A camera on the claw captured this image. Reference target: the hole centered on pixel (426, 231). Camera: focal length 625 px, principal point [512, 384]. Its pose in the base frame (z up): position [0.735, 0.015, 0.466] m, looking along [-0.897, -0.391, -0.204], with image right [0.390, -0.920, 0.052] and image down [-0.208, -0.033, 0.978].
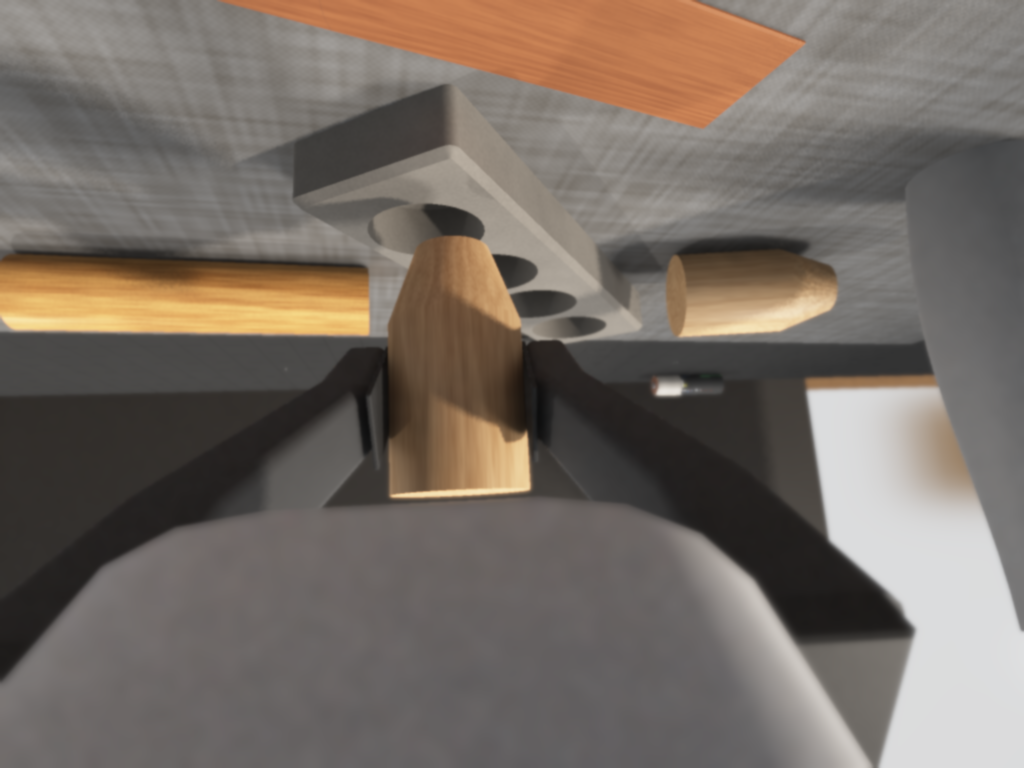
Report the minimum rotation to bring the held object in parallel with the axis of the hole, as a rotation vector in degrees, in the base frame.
[0, 0, 0]
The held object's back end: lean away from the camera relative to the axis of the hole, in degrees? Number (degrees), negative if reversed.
0
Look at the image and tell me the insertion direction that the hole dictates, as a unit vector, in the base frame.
[0.00, 0.00, -1.00]
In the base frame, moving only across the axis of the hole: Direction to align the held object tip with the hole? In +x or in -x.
-x
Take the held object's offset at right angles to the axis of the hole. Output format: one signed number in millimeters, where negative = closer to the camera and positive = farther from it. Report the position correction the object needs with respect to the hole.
18.9
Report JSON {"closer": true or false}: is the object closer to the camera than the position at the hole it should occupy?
{"closer": true}
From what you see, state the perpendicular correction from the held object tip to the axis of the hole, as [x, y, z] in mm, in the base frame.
[-19.9, 0.4, 0.0]
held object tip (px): [452, 251]
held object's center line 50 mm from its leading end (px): [459, 462]
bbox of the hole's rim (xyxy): [367, 203, 484, 255]
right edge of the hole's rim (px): [484, 231]
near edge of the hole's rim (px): [424, 203]
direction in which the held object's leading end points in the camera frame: [-0.05, -0.98, 0.20]
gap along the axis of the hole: 1.42 cm
